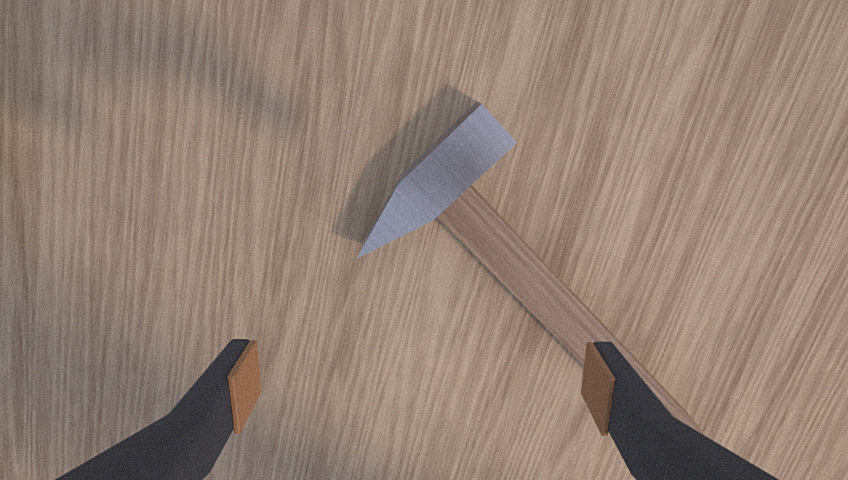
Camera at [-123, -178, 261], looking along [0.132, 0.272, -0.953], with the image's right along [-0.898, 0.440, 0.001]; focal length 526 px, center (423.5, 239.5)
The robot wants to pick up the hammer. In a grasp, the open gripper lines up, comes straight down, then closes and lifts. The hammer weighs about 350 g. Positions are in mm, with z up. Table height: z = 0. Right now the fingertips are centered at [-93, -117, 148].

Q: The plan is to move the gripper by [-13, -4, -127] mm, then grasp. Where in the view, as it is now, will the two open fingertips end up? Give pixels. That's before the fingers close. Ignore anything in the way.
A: [359, 203] and [527, 204]

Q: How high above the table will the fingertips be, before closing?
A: 21 mm

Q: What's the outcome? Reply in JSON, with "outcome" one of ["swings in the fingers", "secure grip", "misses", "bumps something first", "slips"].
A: {"outcome": "secure grip"}
